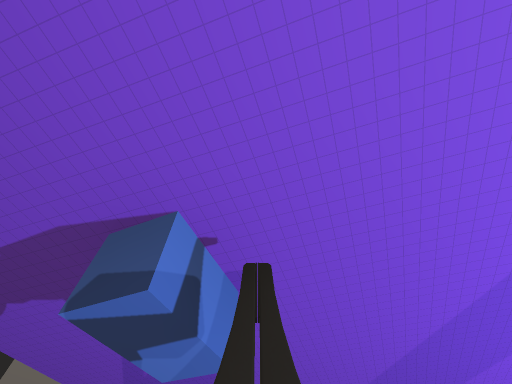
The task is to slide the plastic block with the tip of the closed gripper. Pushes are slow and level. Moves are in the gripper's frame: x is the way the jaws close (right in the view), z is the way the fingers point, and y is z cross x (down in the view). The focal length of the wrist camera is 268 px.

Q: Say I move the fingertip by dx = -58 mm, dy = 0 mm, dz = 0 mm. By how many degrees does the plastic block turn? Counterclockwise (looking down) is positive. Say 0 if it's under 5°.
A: 38
